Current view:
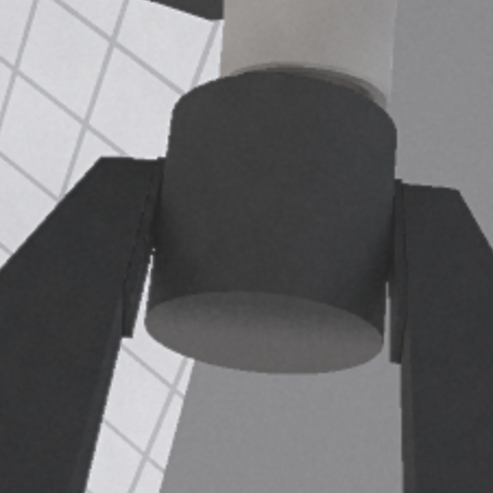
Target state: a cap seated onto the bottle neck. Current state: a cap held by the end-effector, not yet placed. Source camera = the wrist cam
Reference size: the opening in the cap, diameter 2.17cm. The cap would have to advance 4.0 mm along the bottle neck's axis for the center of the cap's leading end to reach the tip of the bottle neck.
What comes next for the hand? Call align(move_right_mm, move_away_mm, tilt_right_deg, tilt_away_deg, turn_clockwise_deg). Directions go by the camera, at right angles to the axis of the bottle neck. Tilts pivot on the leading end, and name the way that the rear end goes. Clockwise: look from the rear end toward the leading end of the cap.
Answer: align(2.0, 1.1, 1, 7, 0)
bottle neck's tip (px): (303, 98)
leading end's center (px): (284, 126)
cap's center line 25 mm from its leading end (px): (263, 332)
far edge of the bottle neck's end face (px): (301, 127)
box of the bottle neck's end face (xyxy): [221, 66, 386, 127]
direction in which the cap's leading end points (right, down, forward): [0.08, -0.91, 0.42]
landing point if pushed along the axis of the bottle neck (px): (286, 93)
